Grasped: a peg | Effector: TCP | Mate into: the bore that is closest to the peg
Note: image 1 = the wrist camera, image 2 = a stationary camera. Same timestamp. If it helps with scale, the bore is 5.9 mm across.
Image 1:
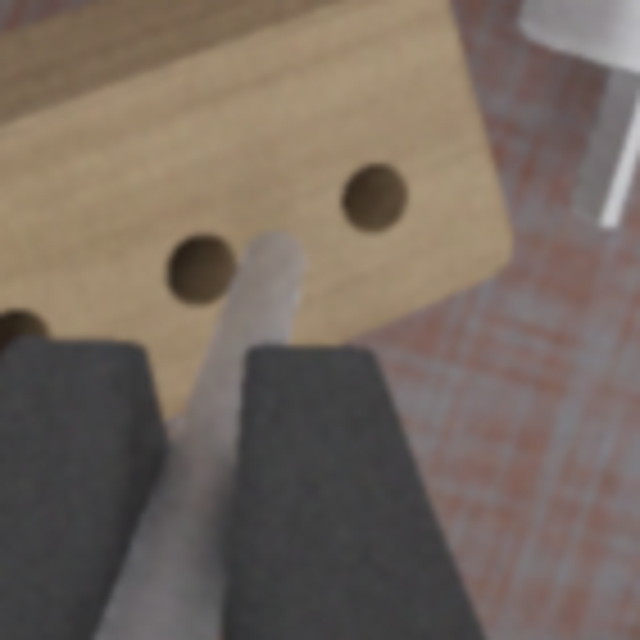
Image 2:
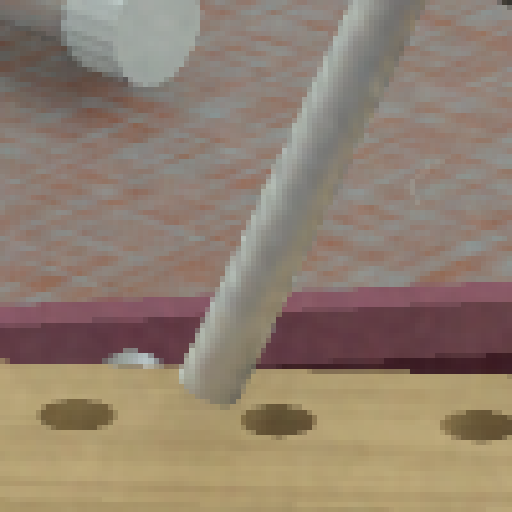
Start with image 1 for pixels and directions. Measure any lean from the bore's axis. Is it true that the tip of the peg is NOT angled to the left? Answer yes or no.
yes

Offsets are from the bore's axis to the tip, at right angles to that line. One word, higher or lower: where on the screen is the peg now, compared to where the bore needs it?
higher

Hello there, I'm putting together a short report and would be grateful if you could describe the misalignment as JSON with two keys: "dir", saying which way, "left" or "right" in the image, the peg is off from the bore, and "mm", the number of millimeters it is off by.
{"dir": "right", "mm": 5.3}
